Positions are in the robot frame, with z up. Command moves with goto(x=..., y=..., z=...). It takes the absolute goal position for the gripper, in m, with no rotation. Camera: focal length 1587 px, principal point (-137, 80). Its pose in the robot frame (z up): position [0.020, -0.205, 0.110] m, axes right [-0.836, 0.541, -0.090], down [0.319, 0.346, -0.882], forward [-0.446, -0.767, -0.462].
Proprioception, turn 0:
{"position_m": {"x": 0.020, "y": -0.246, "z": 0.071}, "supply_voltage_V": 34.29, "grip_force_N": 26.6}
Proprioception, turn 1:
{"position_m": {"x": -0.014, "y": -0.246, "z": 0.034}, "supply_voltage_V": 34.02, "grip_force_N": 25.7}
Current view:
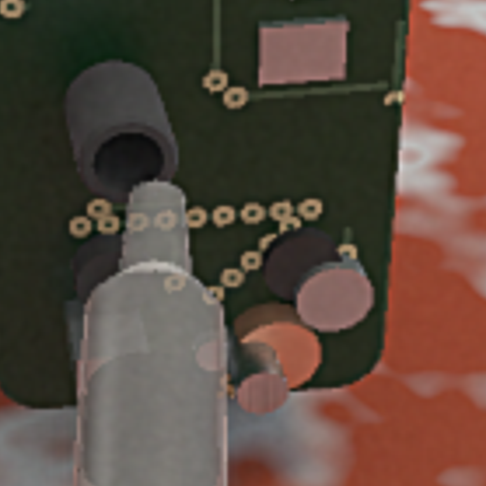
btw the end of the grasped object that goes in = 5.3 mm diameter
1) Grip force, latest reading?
25.7 N

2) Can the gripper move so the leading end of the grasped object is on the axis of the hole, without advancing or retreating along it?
goto(x=-0.013, y=-0.247, z=0.034)

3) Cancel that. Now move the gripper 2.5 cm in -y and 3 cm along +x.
goto(x=0.016, y=-0.271, z=0.034)
